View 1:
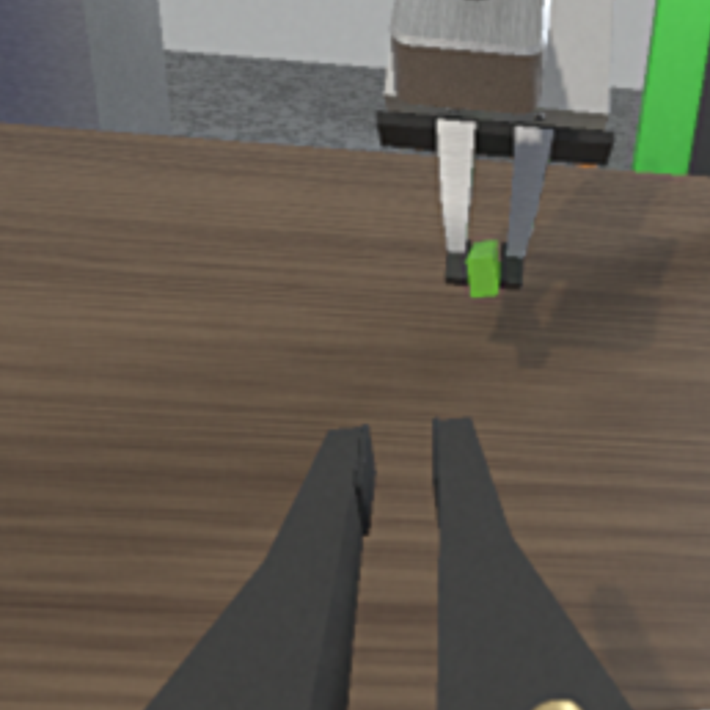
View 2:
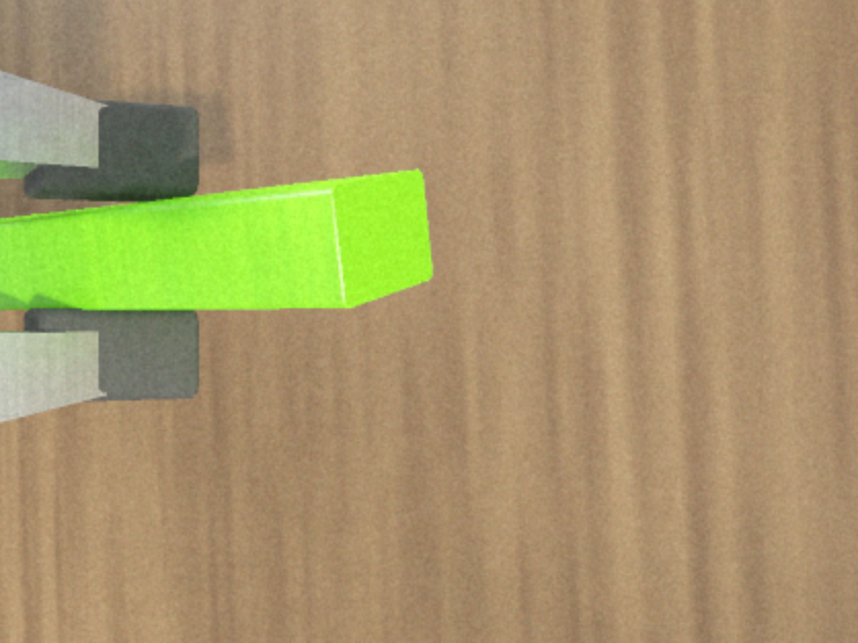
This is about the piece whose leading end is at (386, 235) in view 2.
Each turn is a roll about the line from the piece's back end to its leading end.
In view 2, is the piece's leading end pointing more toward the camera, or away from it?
toward
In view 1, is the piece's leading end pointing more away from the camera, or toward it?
toward
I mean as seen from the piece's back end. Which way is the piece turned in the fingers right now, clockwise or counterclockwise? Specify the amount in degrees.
clockwise, 11°
